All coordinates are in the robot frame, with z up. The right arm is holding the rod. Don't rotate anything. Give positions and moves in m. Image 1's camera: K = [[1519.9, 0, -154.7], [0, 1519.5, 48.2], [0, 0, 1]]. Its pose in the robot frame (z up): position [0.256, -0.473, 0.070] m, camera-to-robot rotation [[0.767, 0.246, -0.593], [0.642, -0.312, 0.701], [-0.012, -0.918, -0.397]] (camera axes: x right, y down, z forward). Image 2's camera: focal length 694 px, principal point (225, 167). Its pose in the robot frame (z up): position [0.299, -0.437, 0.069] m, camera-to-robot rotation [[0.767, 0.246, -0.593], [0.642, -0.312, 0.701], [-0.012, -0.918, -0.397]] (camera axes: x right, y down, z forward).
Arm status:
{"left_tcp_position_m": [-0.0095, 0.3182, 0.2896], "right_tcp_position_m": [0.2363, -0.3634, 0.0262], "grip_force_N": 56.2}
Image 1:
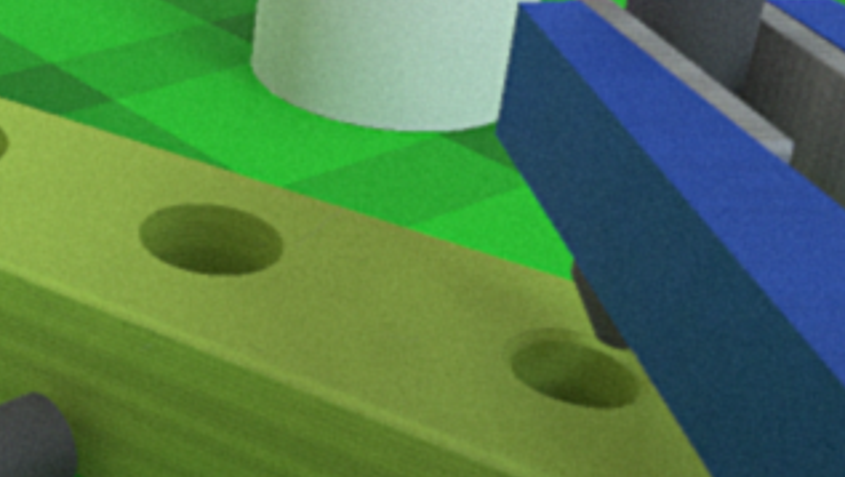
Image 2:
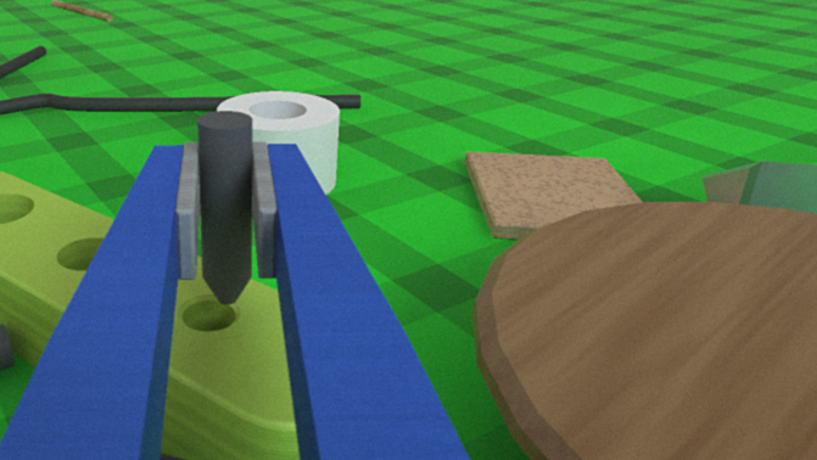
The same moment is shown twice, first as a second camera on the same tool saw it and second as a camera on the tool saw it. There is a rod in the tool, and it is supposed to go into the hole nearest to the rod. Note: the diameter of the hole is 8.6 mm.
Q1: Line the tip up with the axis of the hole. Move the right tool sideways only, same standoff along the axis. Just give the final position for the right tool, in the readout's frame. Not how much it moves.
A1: [0.2344, -0.3657, 0.0262]
